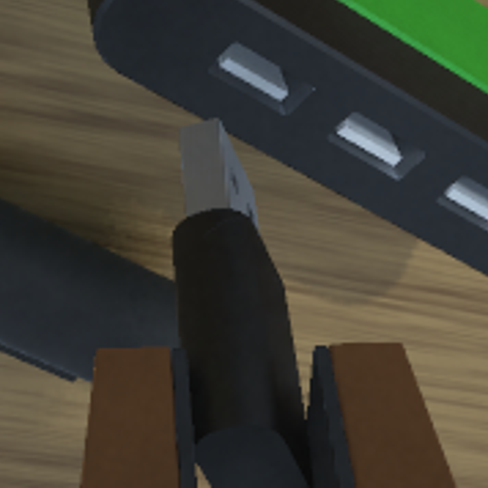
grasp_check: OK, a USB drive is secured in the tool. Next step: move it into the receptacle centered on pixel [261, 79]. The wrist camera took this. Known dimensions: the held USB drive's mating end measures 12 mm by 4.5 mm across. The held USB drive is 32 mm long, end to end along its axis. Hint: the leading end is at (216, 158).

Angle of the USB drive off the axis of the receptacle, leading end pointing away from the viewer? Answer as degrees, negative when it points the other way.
-2
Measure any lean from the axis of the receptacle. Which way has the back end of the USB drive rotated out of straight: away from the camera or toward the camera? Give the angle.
Away from the camera, 2°
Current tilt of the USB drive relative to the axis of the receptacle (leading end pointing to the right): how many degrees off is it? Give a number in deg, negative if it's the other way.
+7
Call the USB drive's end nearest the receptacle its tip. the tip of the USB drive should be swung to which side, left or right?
left
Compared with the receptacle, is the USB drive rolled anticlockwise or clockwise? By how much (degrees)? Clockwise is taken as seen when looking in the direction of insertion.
Clockwise, 30°
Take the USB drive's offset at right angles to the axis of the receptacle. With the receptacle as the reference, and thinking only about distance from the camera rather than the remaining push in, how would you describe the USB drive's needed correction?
Further from the camera
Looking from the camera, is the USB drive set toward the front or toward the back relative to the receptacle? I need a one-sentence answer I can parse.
It is set toward the front.
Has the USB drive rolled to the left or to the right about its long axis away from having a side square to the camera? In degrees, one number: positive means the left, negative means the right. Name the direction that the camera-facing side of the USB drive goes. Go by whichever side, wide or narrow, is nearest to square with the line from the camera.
+14
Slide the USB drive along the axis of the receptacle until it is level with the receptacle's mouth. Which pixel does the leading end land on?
(196, 83)
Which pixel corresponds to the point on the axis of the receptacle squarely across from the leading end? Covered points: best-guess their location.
(286, 154)
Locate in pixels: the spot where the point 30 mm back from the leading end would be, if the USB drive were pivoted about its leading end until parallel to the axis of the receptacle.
(289, 434)
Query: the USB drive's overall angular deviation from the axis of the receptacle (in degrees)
7°
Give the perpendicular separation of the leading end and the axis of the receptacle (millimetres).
8 mm
